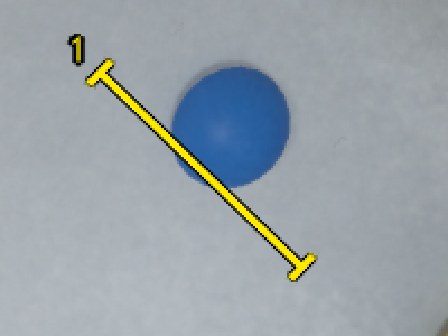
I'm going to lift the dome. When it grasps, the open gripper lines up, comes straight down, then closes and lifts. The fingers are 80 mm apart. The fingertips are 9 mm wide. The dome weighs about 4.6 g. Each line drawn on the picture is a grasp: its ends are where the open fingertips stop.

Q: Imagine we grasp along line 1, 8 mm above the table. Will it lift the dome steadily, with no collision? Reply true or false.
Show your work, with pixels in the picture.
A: Open fingertips: (99, 72) and (301, 267)
Way in: clear.
The fingers overlap it by 6 mm from their tips.
They meet a corner or a slope.
That's too steep for friction to hold.
Answer: false
